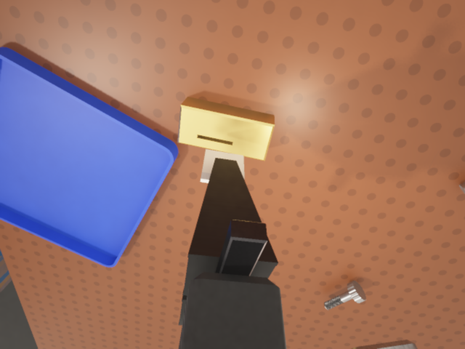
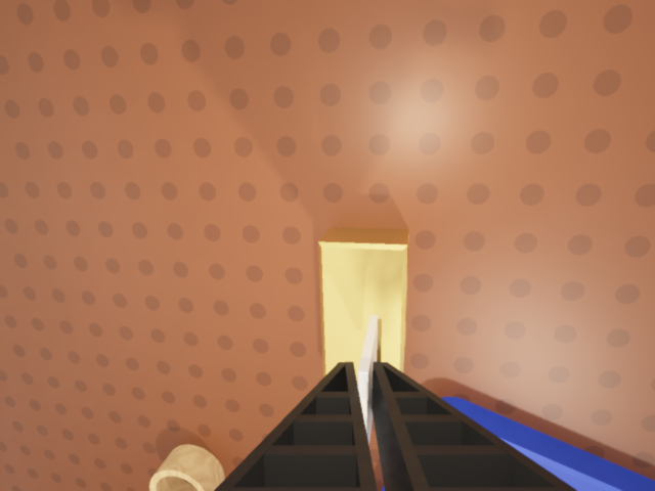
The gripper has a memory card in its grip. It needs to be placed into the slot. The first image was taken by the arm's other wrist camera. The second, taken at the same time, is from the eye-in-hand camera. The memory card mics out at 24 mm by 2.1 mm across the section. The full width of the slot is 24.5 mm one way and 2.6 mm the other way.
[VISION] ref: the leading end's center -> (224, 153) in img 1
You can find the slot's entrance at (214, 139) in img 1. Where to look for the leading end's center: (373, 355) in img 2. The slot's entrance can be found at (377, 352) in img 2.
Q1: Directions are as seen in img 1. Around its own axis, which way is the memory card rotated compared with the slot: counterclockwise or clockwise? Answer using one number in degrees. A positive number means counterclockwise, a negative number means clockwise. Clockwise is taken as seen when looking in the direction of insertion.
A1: -1

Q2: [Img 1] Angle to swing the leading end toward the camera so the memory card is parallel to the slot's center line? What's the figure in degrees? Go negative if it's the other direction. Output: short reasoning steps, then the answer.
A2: If it were straight, the memory card would be seen about 29° from end-on
It's seen about 31° from end-on
Its back end leans 31 - 29 = 2° away from the camera, so its leading end points toward the camera
=> -2

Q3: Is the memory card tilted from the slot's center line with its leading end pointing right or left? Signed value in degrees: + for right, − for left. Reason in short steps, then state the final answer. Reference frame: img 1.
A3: Leading end at (224, 153)
10 mm back along its center line: (224, 162)
If it were straight, that would be at (222, 161)
The difference has a component of 1.8 px right
At about 1.67 px/mm, that's 1.8 / 1.67 = 1.1 mm
Its back end leans asin(1.1 / 10) = 6° that way, so its leading end points left
=> -6
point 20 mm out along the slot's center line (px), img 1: (209, 153)
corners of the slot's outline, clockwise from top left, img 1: (197, 134), (232, 141), (232, 145), (196, 137)
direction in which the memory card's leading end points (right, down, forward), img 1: [0.01, -0.57, 0.82]
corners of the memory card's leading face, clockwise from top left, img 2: (370, 314), (378, 315), (375, 394), (368, 393)
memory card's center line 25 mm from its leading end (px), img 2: (364, 406)
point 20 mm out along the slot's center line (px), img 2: (370, 391)
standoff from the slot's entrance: 15.7 mm
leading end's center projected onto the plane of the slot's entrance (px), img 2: (378, 328)
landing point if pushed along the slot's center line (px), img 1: (227, 142)
